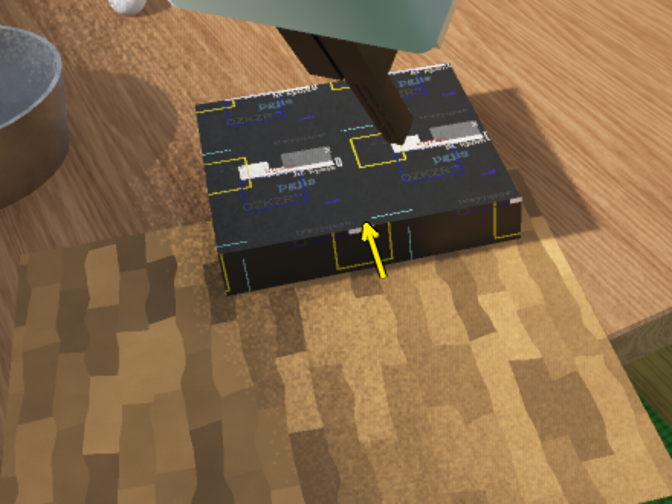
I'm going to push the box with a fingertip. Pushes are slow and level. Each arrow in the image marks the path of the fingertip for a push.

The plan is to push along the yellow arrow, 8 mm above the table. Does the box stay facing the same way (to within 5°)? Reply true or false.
true
